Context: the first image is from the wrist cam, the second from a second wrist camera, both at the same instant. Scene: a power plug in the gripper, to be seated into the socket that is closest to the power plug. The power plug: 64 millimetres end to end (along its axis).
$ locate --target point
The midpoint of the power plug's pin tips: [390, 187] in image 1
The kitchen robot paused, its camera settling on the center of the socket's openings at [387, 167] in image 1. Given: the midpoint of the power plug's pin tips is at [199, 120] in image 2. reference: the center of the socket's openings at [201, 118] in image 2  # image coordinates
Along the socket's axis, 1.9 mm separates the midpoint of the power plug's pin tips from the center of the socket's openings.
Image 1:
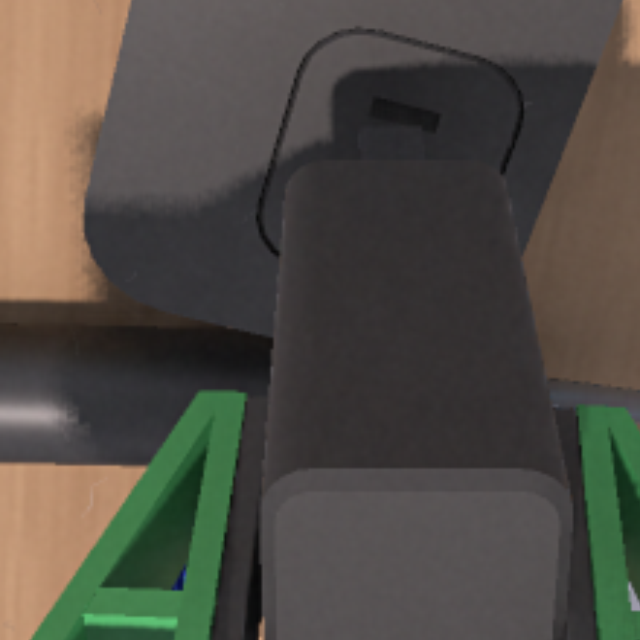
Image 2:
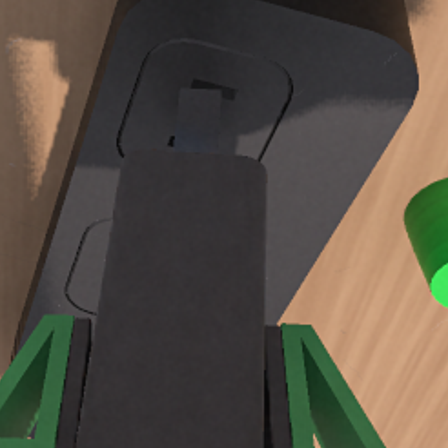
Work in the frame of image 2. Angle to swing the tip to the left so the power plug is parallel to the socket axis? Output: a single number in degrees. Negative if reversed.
1

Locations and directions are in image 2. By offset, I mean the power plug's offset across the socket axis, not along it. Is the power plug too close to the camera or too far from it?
Too close

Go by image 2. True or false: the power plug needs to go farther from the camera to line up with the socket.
True

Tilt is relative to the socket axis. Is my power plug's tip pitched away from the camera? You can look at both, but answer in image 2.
No.

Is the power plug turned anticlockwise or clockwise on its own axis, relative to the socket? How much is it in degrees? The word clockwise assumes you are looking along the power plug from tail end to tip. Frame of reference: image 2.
16° anticlockwise

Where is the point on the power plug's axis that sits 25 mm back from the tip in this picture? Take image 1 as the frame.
[397, 317]

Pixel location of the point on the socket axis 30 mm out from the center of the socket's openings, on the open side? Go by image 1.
[390, 338]

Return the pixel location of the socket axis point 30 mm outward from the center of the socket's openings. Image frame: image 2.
[192, 263]

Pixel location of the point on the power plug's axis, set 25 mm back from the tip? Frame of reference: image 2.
[189, 246]

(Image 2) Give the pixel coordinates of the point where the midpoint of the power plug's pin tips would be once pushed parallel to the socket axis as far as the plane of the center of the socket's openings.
[200, 112]

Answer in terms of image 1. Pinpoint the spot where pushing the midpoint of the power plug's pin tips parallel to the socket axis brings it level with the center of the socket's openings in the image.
[389, 178]

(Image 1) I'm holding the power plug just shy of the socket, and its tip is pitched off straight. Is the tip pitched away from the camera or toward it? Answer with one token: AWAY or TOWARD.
AWAY
